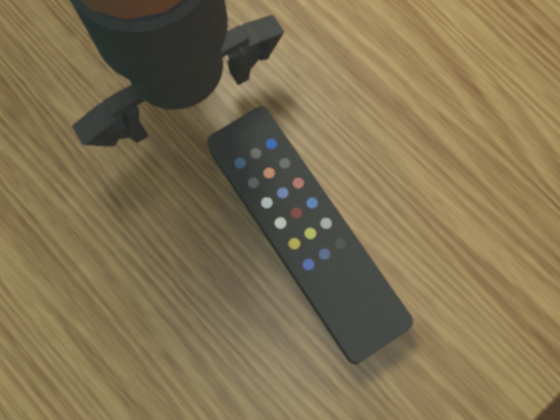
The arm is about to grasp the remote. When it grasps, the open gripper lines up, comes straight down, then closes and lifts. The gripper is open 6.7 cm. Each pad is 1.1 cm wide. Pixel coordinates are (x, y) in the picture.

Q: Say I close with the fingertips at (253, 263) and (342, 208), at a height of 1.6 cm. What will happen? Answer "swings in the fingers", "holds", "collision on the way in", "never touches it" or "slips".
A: holds
